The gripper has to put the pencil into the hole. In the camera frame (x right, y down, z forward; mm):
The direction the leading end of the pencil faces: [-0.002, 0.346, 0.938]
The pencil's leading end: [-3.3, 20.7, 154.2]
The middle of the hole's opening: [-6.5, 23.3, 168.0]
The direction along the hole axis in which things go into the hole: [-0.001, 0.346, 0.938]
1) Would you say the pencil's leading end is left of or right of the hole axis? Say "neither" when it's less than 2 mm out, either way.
Right
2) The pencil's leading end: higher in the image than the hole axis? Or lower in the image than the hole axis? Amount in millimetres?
2.4 mm lower
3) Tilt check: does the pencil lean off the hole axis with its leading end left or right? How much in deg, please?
0°
